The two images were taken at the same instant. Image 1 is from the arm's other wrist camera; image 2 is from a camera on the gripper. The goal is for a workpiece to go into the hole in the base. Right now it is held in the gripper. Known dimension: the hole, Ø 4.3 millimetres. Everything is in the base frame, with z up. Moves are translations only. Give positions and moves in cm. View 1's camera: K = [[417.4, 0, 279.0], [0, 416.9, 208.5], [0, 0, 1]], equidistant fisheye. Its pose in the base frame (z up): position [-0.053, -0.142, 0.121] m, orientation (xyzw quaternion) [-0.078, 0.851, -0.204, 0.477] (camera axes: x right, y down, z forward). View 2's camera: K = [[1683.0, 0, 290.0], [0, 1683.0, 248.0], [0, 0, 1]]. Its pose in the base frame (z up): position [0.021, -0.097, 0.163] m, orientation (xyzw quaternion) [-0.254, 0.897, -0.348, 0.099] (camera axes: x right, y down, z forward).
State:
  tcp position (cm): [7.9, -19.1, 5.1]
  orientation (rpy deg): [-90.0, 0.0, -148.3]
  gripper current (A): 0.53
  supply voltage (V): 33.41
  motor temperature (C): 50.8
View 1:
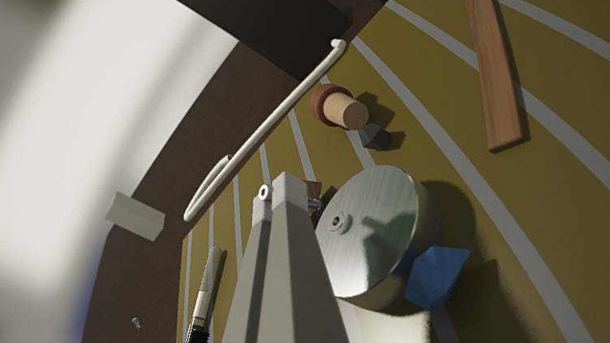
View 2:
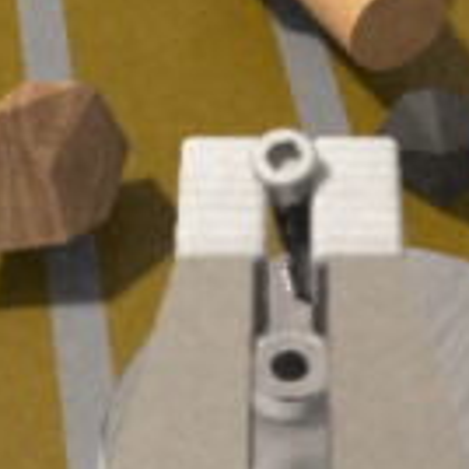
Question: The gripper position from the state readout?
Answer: [7.9, -19.1, 5.1]
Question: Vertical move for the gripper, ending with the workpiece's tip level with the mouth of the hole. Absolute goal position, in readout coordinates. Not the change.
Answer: [7.9, -19.1, 3.9]
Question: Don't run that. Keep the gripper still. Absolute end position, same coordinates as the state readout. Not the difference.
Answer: [7.9, -19.1, 5.1]
